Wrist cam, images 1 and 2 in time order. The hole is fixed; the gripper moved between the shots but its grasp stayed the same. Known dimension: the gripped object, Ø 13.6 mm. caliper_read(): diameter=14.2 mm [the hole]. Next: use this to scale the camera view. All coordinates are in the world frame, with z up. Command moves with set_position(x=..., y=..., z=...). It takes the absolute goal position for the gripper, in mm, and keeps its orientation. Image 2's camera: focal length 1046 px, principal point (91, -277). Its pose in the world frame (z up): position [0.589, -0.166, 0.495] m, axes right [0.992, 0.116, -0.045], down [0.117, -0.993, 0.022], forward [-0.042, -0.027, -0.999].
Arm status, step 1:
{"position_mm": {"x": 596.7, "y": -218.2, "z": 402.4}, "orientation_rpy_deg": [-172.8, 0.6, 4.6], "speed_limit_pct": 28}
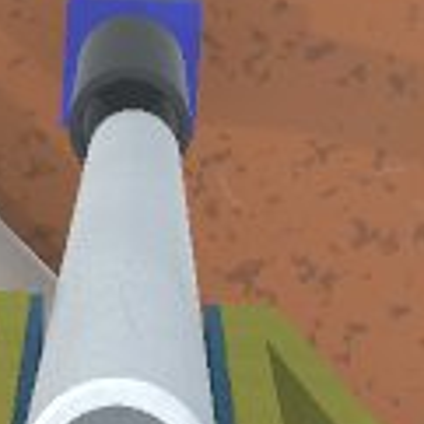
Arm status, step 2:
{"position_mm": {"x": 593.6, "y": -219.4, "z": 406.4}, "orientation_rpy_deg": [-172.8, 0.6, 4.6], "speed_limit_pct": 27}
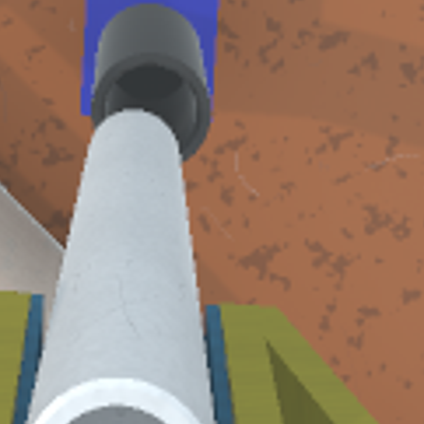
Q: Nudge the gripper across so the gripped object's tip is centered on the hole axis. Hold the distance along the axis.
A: set_position(x=595.7, y=-214.9, z=406.4)
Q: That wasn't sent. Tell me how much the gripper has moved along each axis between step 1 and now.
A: {"x": -3.1, "y": -1.2, "z": 4.0}
